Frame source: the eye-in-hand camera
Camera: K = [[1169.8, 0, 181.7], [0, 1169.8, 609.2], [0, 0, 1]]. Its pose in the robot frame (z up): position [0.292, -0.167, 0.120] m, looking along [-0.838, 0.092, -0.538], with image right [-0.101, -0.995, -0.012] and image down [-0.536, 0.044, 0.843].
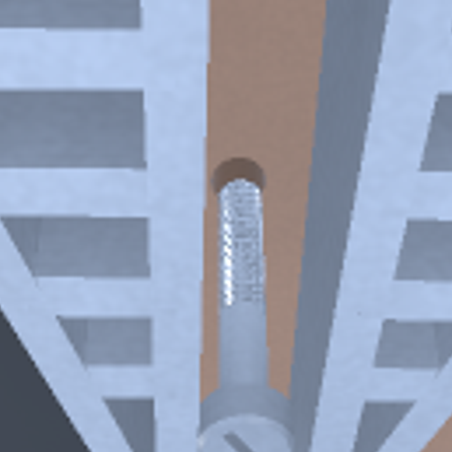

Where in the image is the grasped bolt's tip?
(239, 197)

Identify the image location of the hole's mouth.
(238, 181)

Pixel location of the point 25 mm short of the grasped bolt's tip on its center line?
(244, 405)

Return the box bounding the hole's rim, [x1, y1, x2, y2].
[210, 157, 265, 204]

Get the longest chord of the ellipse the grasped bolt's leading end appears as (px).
44 px

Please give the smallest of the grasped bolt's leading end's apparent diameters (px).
37 px

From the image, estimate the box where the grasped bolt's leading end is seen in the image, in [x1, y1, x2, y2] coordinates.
[217, 178, 261, 215]

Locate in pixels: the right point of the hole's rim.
(266, 180)

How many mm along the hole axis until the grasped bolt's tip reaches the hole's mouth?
4.0 mm

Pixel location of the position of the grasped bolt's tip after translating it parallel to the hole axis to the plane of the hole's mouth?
(239, 168)

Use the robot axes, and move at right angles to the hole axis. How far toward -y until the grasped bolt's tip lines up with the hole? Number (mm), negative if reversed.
-0.2

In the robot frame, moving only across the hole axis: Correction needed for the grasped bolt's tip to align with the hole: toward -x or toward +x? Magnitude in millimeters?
-x, 1.3 mm

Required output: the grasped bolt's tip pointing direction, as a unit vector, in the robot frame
[0.00, 0.00, -1.00]

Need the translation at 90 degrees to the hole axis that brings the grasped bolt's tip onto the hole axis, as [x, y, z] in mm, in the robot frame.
[-1.3, 0.2, 0.0]

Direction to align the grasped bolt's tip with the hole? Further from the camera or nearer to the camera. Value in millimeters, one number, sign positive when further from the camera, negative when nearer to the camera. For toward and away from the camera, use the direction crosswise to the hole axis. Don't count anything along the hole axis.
+1.4

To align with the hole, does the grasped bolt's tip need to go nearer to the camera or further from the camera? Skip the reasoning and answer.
further

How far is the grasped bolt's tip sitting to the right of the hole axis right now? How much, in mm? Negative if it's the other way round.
+0.1

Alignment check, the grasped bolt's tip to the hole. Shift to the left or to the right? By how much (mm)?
left, 0.1 mm
